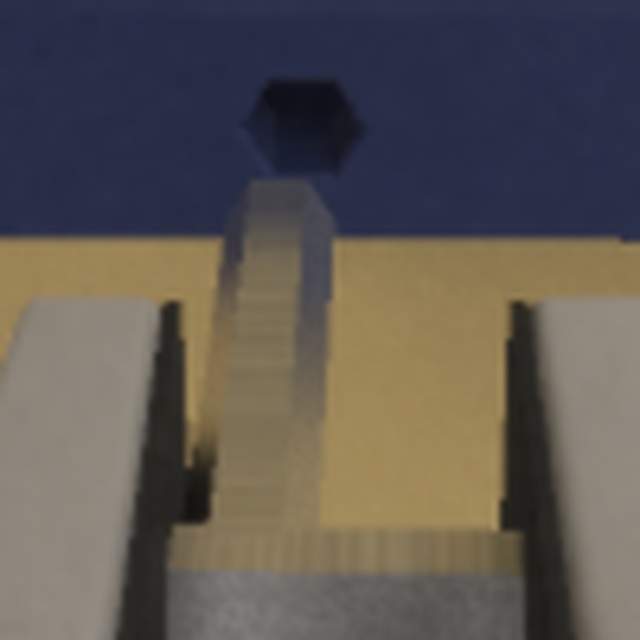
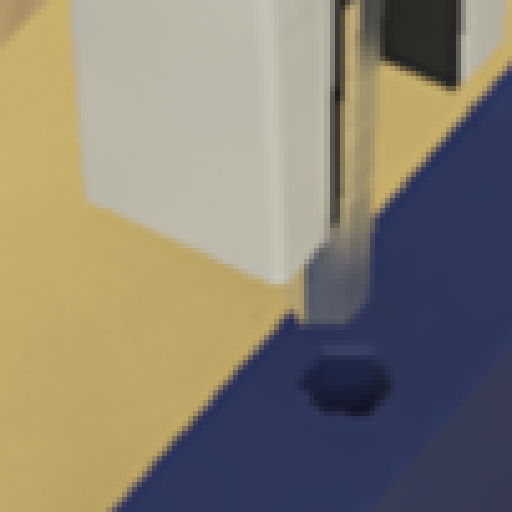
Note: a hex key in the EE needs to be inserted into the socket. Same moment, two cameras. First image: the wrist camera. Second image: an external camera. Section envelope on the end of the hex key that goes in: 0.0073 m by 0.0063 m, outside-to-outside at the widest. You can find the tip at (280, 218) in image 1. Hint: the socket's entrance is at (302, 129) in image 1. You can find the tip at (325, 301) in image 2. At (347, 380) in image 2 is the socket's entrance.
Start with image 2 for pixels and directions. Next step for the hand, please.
Shift the hex key 2 mm right and 3 mm to the near side. Then slide it straight in.
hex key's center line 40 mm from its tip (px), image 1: (243, 599)
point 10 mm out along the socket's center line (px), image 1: (297, 198)
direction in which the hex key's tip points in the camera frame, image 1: [0.02, -0.47, 0.88]
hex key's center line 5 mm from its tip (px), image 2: (327, 259)
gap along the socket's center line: 7 mm
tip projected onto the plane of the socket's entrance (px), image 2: (323, 357)
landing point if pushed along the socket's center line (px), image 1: (284, 170)
